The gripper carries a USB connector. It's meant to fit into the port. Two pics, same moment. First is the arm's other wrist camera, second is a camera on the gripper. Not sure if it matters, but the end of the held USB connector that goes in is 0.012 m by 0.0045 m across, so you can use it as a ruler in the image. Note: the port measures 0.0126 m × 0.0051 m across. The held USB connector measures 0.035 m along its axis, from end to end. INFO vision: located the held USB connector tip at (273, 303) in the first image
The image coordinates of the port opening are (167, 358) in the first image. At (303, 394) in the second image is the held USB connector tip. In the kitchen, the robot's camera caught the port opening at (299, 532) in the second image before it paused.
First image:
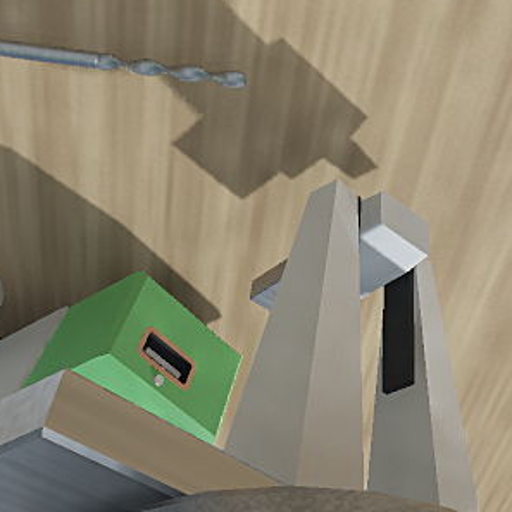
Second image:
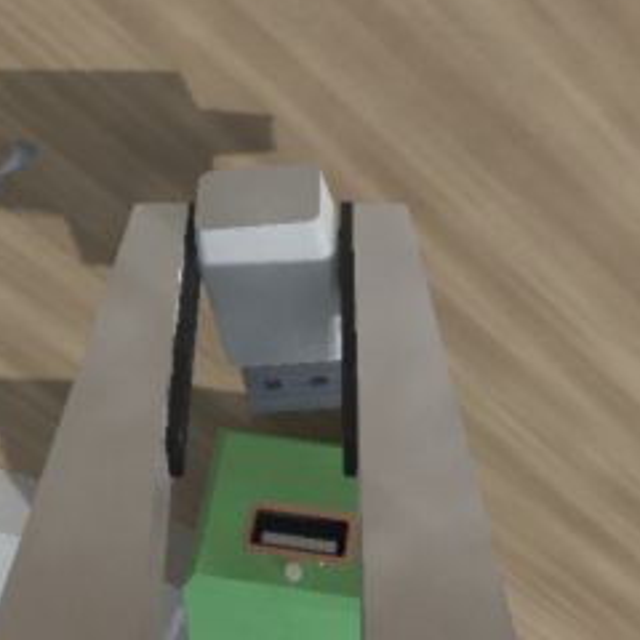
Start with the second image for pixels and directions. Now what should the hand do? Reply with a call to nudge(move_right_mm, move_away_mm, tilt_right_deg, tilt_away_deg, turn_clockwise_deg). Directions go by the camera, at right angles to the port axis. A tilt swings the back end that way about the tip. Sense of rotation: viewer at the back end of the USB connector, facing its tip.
nudge(-0.7, -2.3, 7, -1, 9)
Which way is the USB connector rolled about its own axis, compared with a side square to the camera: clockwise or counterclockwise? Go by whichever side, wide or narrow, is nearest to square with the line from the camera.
Clockwise
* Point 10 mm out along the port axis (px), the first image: (202, 342)
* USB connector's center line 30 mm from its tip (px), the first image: (385, 235)
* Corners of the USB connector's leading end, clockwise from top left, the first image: (251, 280), (297, 306), (295, 326), (248, 299)
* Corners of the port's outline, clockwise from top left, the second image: (256, 507), (350, 521), (344, 558), (248, 544)
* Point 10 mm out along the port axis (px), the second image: (299, 492)
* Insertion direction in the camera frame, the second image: [0.00, 0.77, 0.64]
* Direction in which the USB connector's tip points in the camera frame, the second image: [0.12, 0.77, 0.63]
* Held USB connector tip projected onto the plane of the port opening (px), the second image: (304, 515)
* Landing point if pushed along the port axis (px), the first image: (172, 349)
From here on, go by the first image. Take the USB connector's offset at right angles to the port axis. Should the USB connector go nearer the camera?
Yes
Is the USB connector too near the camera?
No
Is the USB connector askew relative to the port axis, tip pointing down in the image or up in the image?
Down
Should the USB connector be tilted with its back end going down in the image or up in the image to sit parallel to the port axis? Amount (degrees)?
Down, 5°
